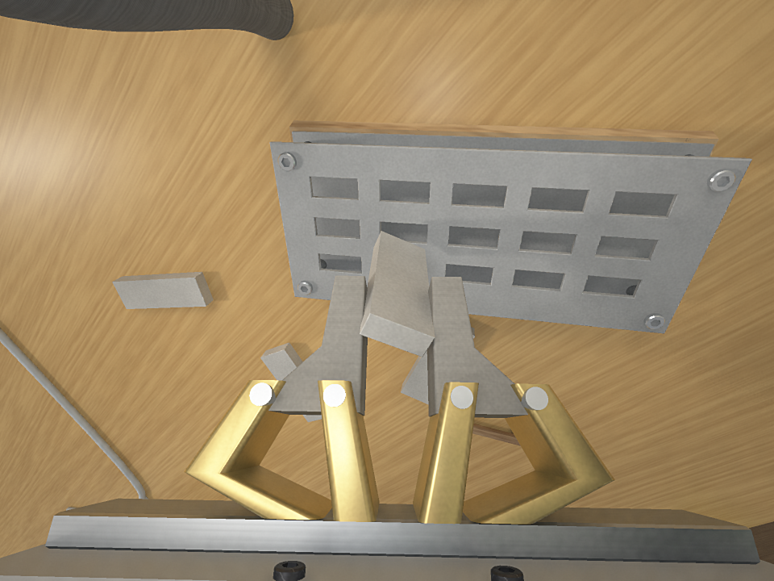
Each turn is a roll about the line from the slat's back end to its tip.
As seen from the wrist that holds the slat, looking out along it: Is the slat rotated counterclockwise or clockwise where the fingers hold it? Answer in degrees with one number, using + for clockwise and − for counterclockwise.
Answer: 23
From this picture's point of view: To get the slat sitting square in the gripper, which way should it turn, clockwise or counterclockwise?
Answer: Counterclockwise
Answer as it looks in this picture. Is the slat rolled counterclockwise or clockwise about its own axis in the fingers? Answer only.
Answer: Clockwise
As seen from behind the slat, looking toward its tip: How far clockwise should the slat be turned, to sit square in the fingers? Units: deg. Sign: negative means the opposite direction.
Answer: -23
